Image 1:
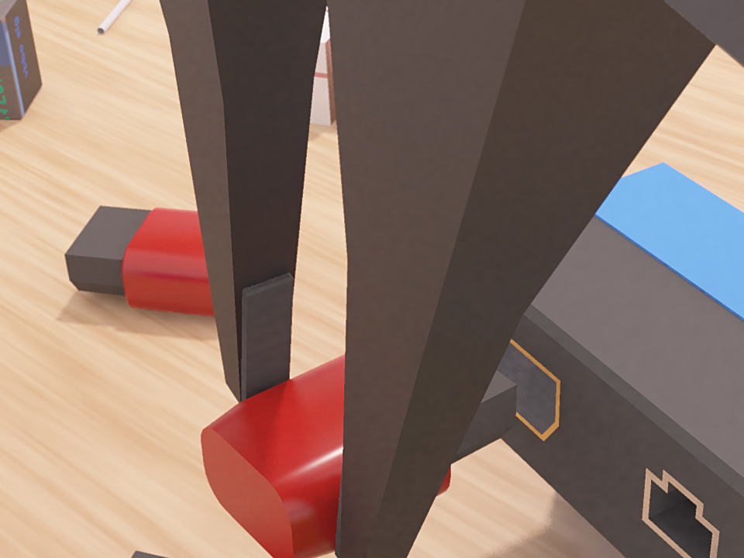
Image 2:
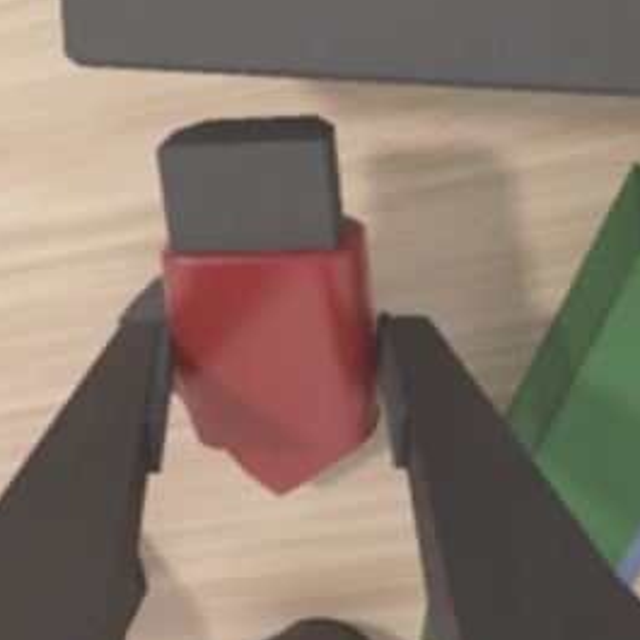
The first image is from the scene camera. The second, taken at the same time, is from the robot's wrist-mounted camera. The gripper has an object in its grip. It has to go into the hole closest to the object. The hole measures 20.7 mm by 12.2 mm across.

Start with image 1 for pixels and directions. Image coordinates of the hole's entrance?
(514, 378)

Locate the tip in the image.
(471, 382)

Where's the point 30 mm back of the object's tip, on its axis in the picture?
(302, 467)

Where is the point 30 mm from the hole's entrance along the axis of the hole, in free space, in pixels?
(343, 451)

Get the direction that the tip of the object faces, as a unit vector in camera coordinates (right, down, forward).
[0.80, -0.35, 0.49]

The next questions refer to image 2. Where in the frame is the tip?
(250, 129)

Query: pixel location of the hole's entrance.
(241, 44)

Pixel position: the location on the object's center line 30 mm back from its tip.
(277, 358)

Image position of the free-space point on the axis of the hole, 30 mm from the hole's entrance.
(246, 273)

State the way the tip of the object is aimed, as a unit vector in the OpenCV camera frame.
[-0.10, -0.94, -0.32]

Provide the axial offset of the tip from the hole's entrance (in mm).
9.1 mm

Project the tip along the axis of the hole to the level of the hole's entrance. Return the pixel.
(248, 55)

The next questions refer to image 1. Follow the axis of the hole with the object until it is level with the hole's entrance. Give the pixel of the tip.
(522, 361)

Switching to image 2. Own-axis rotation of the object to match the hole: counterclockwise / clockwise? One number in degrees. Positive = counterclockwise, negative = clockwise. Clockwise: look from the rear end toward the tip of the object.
0

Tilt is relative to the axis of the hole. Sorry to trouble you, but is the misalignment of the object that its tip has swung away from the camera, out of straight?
Yes

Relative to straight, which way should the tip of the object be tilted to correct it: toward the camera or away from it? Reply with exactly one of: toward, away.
toward

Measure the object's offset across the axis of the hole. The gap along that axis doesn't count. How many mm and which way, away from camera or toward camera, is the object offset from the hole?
4.8 mm toward the camera.

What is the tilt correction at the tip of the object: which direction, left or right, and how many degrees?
Right, 6°

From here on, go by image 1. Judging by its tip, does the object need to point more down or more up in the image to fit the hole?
down

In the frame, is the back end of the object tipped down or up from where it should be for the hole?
down
